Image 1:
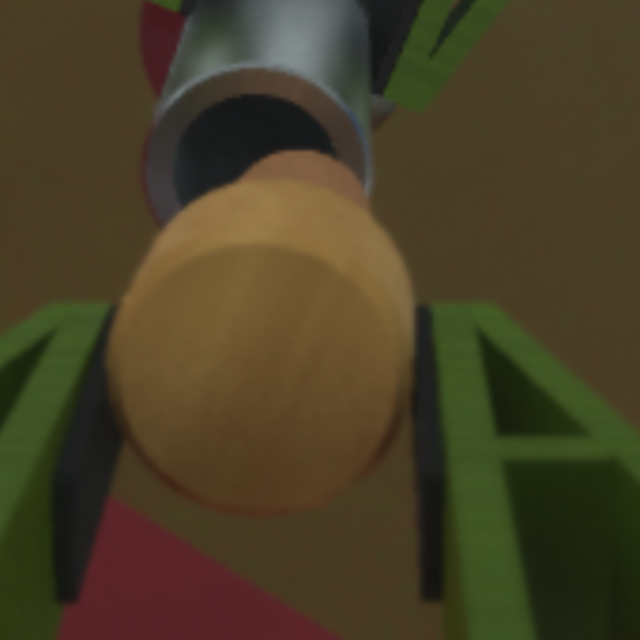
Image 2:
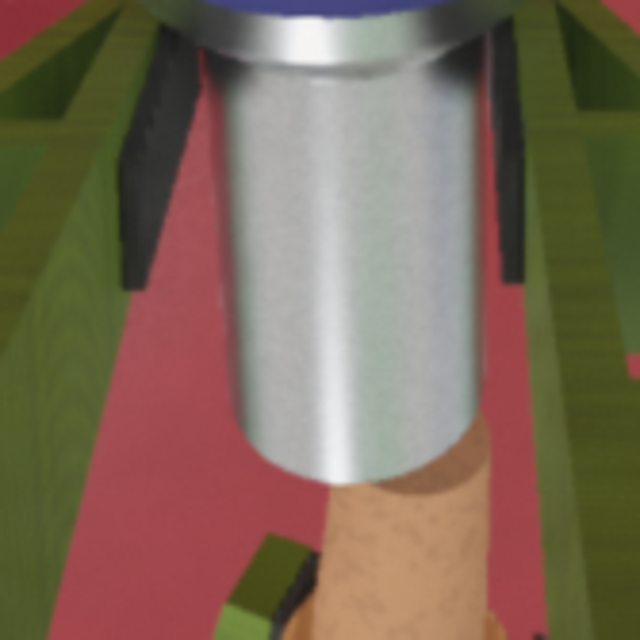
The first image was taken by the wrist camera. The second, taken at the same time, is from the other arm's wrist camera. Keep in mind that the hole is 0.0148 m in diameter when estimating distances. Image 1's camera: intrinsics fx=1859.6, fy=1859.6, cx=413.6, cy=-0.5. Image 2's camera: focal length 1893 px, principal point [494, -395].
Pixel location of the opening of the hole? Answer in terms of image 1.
[256, 173]
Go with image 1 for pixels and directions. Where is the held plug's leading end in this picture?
[299, 220]
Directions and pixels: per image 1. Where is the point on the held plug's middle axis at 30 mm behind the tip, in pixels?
[268, 338]
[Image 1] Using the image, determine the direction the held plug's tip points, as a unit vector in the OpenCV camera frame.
[0.01, -0.16, 0.99]
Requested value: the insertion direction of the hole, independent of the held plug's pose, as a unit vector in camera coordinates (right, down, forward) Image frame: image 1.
[-0.02, -0.26, 0.97]
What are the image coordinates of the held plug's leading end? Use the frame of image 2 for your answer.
[414, 436]
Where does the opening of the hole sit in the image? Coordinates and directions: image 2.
[357, 377]
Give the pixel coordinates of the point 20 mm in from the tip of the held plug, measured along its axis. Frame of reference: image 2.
[399, 621]
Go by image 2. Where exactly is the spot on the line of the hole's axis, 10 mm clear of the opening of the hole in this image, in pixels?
[360, 467]
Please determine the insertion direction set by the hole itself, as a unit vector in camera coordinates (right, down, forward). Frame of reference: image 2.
[0.01, -0.90, -0.43]
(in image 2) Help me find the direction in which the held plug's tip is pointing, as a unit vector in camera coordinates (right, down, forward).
[0.08, -0.93, -0.35]
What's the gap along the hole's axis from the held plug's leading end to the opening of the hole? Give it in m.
0.0066 m
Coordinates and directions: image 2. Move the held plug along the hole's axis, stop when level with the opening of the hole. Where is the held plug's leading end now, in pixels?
[413, 376]
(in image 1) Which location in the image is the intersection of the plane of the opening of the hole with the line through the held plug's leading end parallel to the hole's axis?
[302, 192]
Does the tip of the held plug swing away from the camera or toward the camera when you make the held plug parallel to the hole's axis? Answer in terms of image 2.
Toward
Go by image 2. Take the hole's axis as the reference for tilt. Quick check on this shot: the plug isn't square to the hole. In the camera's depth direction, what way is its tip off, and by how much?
Away from the camera, 4.5°
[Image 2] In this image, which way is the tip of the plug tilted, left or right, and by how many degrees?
Right, 4.5 degrees
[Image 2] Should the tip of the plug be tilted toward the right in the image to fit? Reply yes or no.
no
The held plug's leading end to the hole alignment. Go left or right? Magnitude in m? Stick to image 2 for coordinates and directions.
Left, 0.0044 m
